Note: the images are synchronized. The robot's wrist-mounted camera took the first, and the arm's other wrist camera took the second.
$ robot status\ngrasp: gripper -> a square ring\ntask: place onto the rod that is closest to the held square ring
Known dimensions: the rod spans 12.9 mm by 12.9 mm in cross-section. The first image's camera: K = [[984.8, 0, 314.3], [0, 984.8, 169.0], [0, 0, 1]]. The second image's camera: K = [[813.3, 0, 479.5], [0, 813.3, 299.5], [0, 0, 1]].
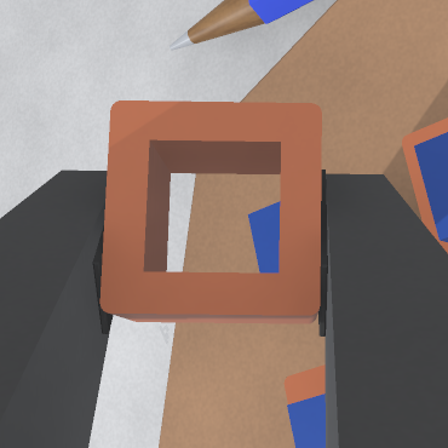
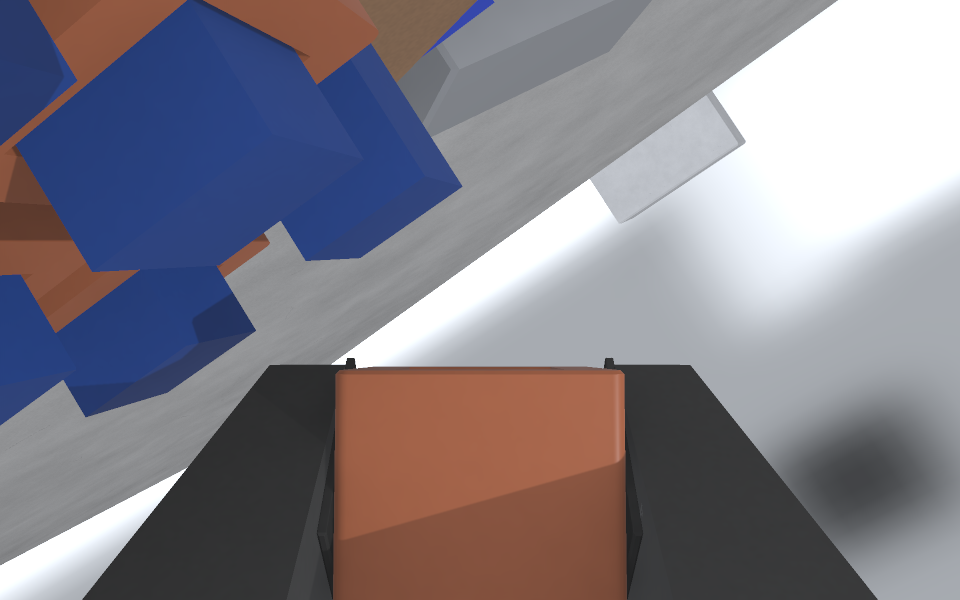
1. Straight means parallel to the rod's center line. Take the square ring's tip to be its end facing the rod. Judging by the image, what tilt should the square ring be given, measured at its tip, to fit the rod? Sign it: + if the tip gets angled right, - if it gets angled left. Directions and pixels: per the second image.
-32°
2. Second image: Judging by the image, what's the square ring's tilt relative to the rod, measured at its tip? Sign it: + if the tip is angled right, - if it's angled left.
32°
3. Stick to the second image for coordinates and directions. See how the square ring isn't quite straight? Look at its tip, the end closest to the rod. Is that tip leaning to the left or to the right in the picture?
Right
